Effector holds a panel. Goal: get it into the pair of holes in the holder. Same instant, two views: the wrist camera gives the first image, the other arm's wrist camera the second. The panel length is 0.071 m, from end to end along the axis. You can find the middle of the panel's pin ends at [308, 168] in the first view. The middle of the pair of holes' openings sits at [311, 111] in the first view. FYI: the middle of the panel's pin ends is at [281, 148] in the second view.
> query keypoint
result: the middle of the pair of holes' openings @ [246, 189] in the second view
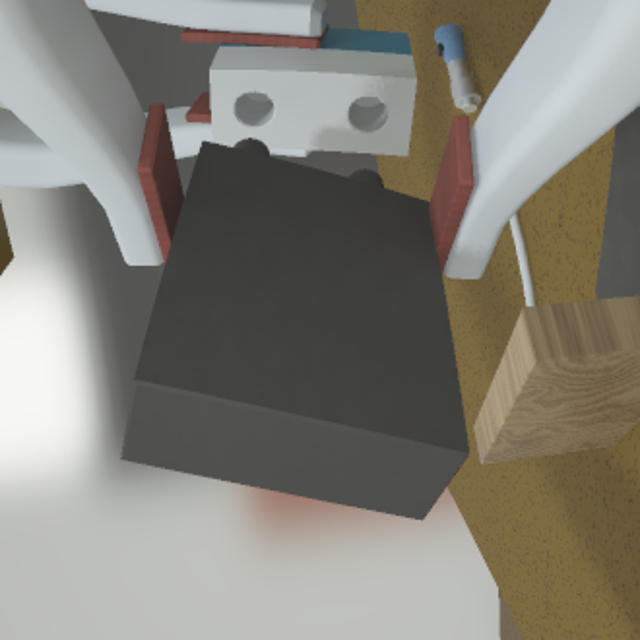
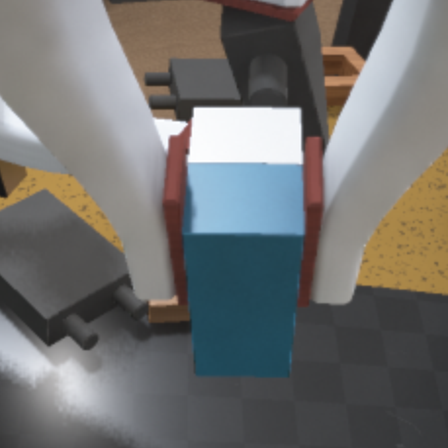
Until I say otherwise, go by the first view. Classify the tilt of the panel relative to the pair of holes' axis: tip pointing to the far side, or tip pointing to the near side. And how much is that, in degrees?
0°
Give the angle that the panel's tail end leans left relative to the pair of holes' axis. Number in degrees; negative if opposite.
-1
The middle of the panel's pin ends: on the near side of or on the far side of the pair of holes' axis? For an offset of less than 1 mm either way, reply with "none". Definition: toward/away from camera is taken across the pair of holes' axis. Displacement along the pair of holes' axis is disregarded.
Far side
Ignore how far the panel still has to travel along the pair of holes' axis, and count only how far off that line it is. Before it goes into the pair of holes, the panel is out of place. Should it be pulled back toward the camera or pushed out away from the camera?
Pulled back
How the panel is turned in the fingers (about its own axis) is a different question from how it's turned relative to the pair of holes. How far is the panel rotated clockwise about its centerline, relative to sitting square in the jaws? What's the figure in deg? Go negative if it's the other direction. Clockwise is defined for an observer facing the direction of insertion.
15
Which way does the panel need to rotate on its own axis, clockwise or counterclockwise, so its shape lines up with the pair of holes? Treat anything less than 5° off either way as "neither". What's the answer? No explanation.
Counterclockwise
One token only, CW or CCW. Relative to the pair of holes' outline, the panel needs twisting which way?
CCW
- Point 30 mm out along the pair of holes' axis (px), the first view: [303, 186]
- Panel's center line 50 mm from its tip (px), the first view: [298, 342]
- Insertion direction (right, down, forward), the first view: [0.04, -0.77, 0.64]
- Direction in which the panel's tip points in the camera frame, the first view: [0.02, -0.77, 0.64]
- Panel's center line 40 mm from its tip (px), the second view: [279, 37]
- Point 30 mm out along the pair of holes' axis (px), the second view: [249, 90]
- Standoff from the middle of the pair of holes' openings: 12 mm
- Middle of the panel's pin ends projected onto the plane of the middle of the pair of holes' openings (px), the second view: [281, 191]
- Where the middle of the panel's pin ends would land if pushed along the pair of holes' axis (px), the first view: [311, 140]
